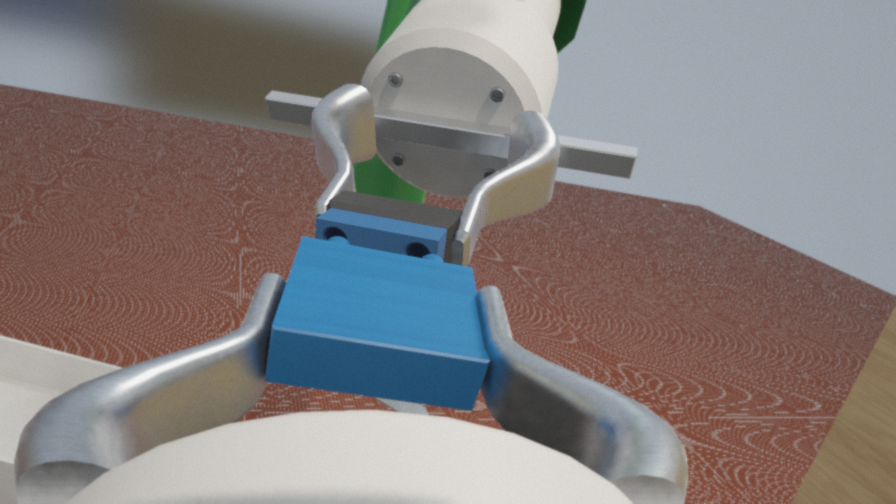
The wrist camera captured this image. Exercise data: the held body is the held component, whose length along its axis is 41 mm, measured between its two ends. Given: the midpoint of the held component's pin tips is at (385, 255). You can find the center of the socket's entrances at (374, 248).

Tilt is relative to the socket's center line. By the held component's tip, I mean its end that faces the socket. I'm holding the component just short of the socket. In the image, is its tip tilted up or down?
Up
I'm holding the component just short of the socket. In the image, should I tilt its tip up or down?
Down
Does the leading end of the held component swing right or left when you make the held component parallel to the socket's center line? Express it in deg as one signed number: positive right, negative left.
+16
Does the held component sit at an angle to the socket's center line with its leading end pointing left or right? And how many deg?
Left, 16°
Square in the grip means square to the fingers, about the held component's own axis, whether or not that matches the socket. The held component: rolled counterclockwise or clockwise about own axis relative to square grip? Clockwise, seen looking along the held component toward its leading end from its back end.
Clockwise
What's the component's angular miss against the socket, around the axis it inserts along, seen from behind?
8 degrees clockwise
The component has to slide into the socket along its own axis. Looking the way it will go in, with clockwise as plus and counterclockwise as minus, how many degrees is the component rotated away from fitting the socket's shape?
+8°
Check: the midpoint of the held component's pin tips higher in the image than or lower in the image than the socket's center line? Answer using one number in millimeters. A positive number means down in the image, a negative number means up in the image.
-3
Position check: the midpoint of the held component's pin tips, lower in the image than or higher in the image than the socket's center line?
Higher
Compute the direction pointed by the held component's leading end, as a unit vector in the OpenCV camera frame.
[-0.06, -0.48, 0.88]
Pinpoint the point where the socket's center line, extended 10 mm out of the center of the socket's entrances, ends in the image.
(360, 262)
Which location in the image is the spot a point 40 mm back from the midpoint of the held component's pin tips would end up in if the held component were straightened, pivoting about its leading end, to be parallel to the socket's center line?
(310, 336)
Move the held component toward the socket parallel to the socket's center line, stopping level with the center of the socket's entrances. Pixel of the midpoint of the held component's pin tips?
(398, 240)
